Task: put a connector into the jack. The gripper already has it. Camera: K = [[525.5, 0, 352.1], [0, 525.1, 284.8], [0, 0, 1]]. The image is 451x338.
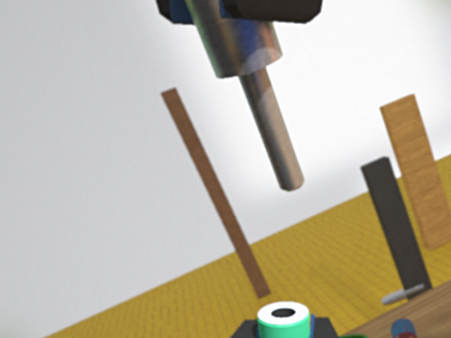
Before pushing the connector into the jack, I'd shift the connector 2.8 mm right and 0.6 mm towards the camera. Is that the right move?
No. That move goes the wrong way. Tilt the connector's tail end 16° right and 12° away from the camera, pivoting on its tip. Shift the connector 2.8 mm left and 0.6 mm towards the camera. Then guide it straight in.
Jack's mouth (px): (283, 313)
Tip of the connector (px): (293, 187)
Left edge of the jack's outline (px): (270, 313)
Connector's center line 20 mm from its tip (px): (243, 49)
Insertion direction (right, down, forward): [0.01, 0.92, 0.39]
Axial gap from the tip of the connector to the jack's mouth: 20.6 mm
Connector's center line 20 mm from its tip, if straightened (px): (285, 40)
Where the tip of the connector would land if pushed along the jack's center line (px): (300, 310)
